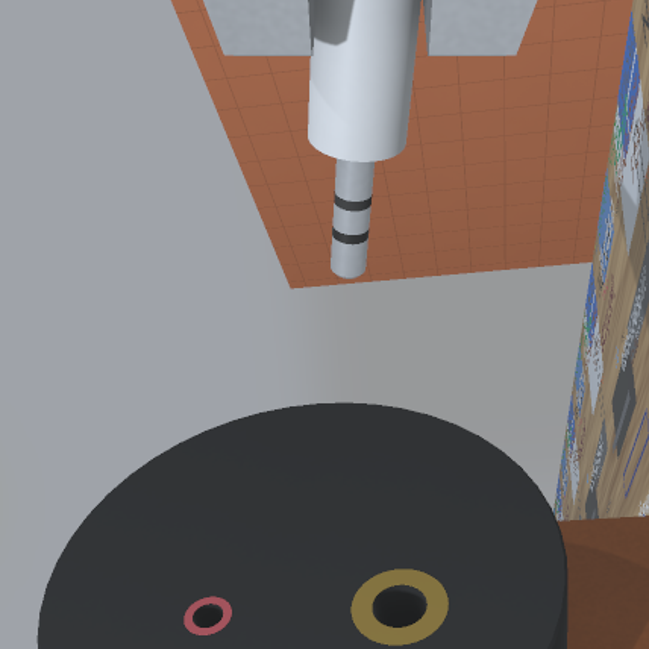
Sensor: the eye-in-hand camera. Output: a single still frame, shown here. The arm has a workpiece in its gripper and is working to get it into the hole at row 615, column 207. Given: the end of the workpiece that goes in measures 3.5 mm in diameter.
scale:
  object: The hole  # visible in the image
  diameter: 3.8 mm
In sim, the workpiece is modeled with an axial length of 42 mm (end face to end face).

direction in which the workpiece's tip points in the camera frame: [-0.08, 0.70, 0.71]
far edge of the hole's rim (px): (206, 604)
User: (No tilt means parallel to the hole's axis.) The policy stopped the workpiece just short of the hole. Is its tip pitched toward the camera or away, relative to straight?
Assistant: Its tip is pitched away from the camera.
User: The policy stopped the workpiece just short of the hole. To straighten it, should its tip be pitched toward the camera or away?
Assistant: Its tip should be pitched toward the camera.
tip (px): (347, 272)
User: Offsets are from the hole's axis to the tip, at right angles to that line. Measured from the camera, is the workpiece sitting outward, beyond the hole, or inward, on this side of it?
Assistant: Outward
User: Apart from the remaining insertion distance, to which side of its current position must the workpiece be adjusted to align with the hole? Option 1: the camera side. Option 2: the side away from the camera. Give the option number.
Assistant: 1
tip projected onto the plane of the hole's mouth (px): (391, 542)
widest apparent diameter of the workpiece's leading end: 24 px
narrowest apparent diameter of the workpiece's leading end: 14 px
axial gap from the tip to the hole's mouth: 39.6 mm
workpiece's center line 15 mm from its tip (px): (357, 127)
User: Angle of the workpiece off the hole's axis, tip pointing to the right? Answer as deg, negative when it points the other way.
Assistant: -11.0
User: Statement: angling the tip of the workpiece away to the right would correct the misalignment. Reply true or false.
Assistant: true
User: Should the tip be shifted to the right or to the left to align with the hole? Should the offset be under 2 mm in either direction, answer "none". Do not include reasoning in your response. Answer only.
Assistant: left
